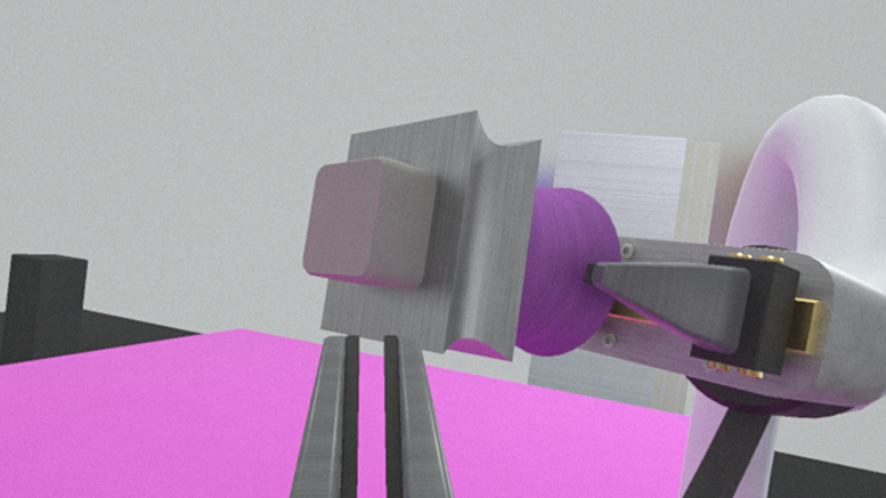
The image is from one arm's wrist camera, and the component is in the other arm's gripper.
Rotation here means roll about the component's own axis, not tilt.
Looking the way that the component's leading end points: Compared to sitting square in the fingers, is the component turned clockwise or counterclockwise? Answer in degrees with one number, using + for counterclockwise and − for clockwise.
-4
